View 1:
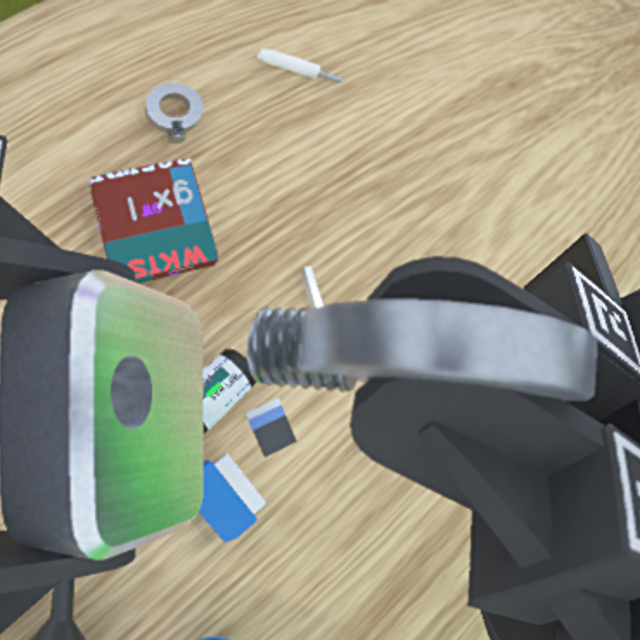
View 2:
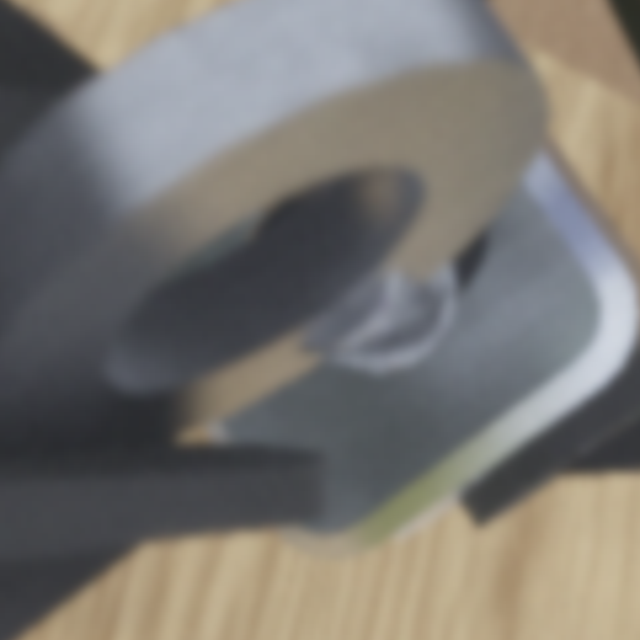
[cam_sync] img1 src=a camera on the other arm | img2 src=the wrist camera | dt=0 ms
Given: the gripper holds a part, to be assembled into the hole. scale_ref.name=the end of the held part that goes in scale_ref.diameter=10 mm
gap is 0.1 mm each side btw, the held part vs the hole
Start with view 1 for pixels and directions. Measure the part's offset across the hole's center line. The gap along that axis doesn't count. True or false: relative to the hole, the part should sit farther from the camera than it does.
False

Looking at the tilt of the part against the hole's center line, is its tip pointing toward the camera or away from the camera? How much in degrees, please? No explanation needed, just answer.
Away, 3.2 deg

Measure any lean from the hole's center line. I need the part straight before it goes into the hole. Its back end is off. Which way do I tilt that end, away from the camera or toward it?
Away from the camera.

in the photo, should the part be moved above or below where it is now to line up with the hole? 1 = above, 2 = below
2

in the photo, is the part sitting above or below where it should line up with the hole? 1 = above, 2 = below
1
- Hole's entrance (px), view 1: [132, 392]
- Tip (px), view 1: [263, 345]
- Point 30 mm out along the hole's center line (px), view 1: [347, 388]
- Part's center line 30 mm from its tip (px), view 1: [512, 364]
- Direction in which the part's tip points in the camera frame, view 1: [-0.92, -0.10, 0.38]
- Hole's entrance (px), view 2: [421, 238]
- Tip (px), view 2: [383, 293]
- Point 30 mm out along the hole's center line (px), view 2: [277, 210]
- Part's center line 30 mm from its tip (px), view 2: [175, 207]
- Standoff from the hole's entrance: 19.3 mm
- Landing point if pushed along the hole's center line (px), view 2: [460, 298]
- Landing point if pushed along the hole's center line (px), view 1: [134, 353]

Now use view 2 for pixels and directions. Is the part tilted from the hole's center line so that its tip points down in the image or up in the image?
Down
